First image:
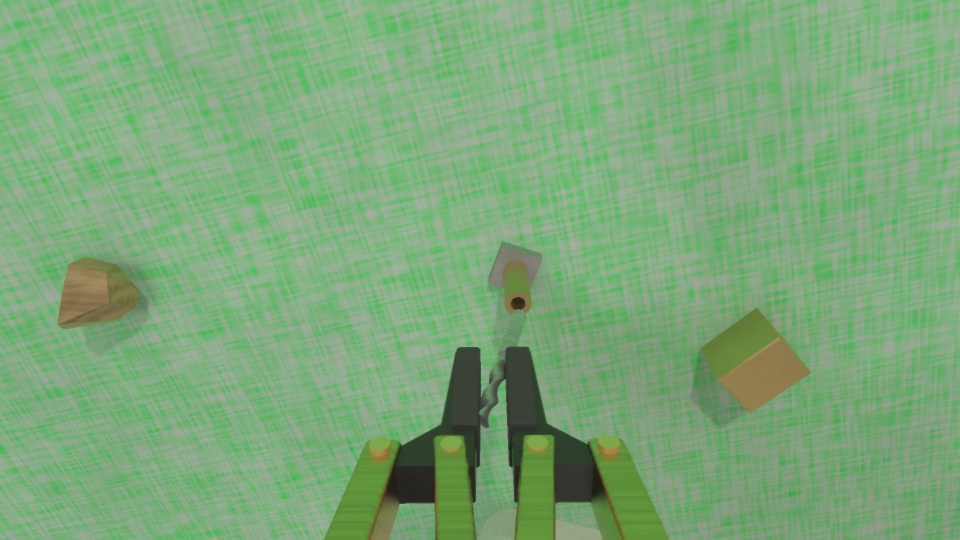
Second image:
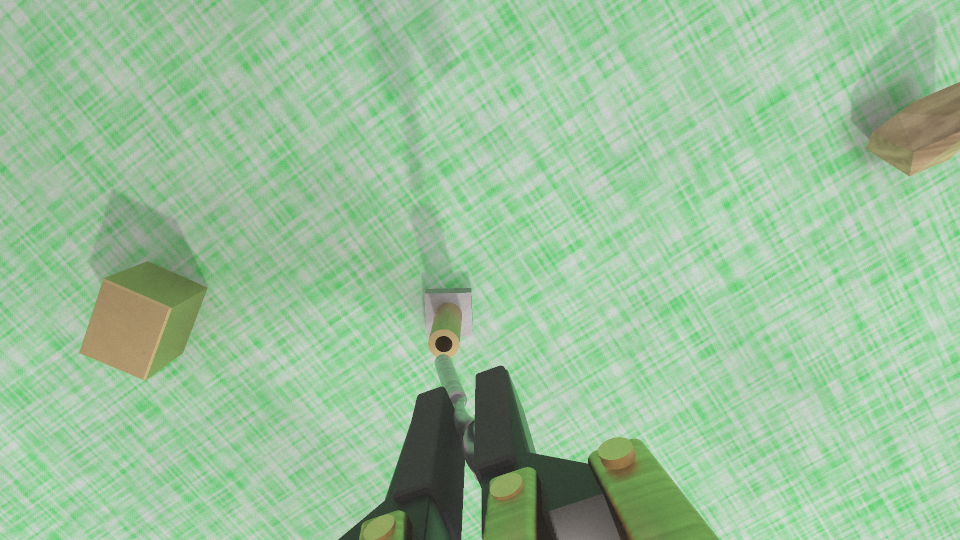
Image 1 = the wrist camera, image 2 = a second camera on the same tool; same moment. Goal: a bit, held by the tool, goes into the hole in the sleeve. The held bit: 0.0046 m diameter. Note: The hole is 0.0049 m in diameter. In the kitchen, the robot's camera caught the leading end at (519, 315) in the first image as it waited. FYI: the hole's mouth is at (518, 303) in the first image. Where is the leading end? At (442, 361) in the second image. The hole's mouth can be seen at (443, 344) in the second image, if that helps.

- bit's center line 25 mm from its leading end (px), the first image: (505, 356)
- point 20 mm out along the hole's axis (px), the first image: (520, 335)
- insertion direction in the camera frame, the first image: [0.01, -0.42, 0.91]
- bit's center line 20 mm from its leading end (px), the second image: (454, 392)
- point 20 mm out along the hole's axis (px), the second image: (438, 374)
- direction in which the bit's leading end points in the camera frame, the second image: [-0.20, -0.20, 0.96]
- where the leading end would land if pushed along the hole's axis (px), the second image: (445, 347)
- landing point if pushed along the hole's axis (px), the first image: (518, 300)
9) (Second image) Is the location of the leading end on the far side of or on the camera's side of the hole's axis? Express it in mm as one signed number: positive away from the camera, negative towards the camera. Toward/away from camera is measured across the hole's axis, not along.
+0.9
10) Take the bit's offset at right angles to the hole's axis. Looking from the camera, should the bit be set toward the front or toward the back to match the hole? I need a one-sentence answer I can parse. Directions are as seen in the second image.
It should be set toward the front.
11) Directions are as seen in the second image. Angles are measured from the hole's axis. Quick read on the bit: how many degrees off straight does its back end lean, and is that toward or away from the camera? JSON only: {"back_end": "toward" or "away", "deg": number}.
{"back_end": "toward", "deg": 5}
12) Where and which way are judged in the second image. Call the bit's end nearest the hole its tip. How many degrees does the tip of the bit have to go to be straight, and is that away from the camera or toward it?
5°, toward the camera
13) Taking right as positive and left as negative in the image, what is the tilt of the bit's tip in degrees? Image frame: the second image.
-11°
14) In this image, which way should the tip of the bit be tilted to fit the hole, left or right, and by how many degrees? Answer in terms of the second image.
Right, 11 degrees
